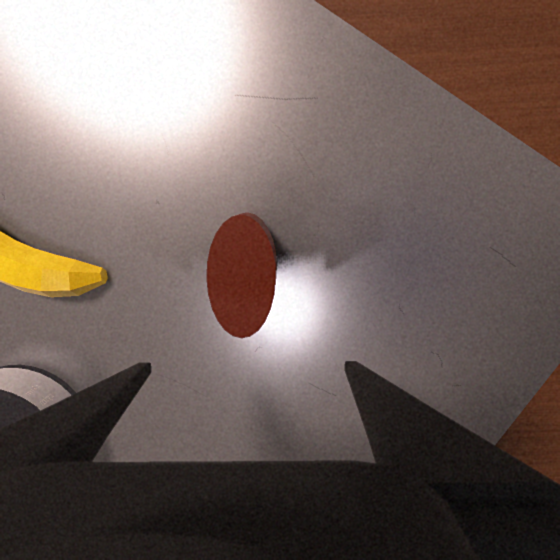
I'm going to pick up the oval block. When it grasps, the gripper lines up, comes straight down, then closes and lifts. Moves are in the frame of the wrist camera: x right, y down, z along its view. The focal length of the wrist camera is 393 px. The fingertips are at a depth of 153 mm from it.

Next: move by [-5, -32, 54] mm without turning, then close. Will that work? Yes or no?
Yes

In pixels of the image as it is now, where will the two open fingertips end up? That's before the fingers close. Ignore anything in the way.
[175, 284] and [318, 283]

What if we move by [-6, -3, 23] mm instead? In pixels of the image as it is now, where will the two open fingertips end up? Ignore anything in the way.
[154, 350] and [321, 348]

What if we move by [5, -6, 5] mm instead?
[167, 349] and [354, 348]

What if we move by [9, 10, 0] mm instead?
[174, 394] and [367, 392]
